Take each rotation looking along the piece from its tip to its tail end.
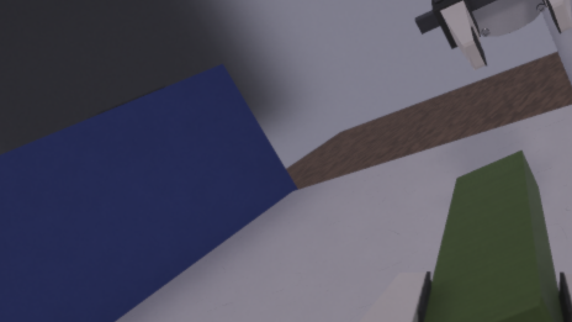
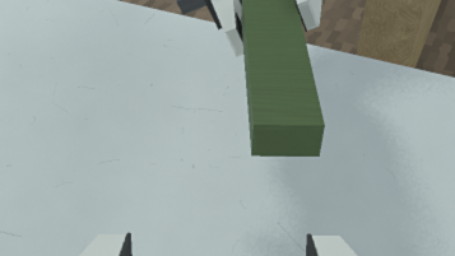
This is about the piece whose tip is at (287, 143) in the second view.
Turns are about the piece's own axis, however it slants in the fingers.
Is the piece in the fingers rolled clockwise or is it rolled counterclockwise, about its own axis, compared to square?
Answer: clockwise
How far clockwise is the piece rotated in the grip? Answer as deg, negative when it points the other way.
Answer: 24
